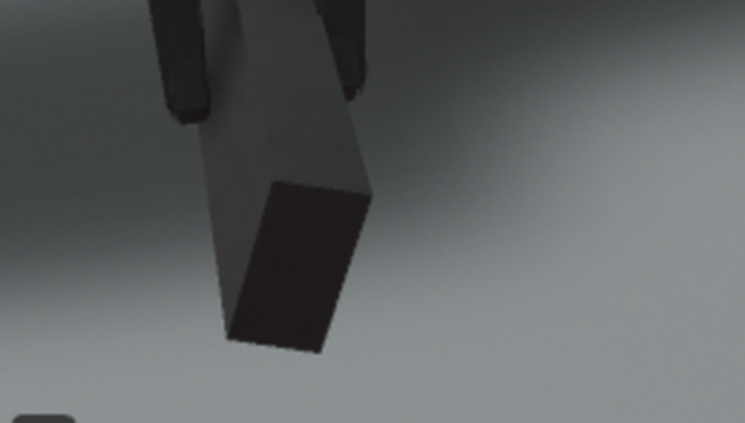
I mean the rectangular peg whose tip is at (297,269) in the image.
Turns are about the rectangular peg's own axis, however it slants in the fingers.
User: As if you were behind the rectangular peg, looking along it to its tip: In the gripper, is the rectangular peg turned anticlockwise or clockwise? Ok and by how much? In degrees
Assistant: 19° anticlockwise
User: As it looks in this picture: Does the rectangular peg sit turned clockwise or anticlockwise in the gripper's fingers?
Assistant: Clockwise
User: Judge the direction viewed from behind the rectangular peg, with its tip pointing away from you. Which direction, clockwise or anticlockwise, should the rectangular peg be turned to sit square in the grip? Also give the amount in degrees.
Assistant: 19° clockwise
